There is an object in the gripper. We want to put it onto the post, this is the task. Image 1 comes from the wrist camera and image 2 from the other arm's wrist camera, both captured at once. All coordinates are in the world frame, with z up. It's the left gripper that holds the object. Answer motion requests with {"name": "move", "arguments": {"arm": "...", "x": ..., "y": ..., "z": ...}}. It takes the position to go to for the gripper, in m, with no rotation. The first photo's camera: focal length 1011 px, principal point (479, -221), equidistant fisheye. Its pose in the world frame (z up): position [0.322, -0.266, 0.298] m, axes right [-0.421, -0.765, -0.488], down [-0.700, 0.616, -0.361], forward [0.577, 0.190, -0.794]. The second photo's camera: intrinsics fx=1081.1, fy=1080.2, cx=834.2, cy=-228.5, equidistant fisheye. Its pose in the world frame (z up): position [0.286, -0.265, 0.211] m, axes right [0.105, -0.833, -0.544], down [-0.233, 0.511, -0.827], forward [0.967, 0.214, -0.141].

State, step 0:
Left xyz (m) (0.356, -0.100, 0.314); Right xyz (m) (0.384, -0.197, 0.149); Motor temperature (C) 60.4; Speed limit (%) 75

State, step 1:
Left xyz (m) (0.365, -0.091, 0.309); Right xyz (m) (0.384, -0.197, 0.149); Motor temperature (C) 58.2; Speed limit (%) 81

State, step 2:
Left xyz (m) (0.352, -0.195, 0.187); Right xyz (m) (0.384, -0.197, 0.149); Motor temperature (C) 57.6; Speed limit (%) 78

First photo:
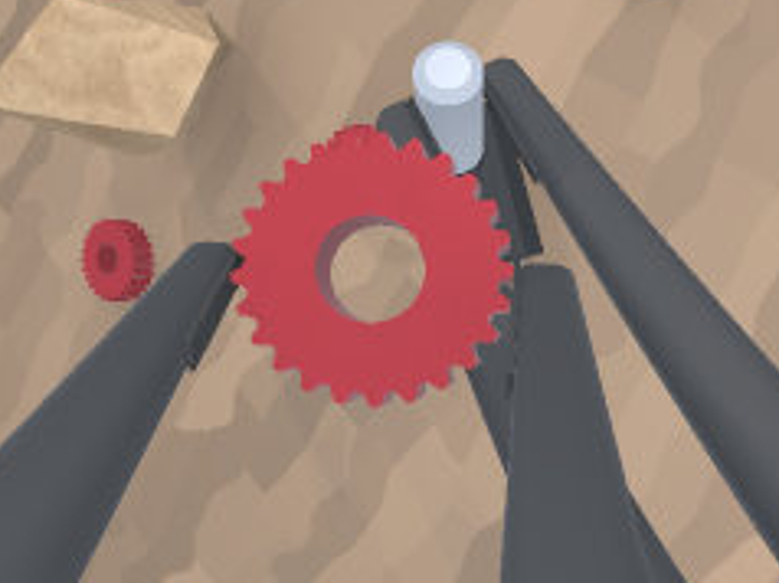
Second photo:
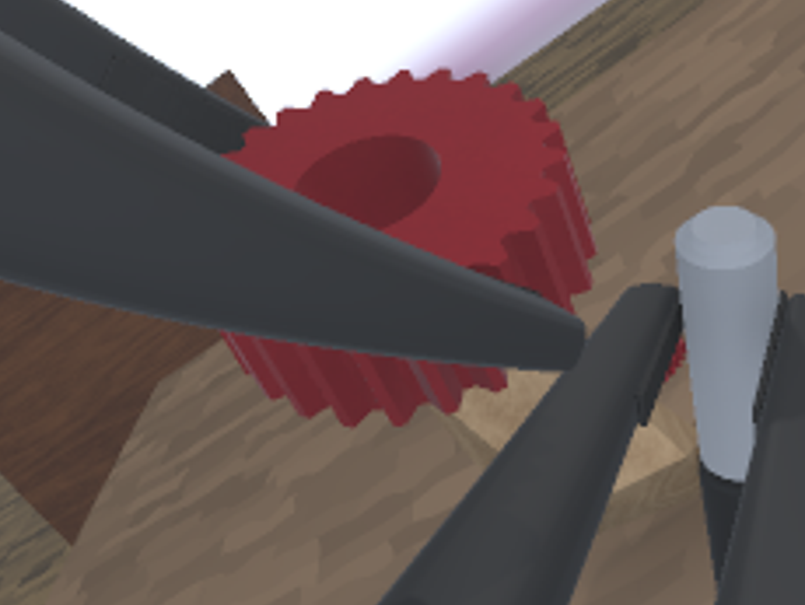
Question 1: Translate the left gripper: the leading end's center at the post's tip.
{"name": "move", "arguments": {"arm": "left", "x": 0.381, "y": -0.207, "z": 0.165}}
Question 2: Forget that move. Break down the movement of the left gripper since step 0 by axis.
(-0.004, -0.095, -0.127)
